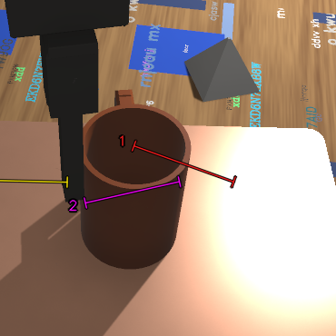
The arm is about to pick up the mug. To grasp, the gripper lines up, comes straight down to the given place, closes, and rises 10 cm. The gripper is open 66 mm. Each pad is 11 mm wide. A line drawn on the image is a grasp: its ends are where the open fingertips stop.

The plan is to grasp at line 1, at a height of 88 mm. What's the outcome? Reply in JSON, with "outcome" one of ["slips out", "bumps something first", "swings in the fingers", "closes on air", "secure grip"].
{"outcome": "secure grip"}
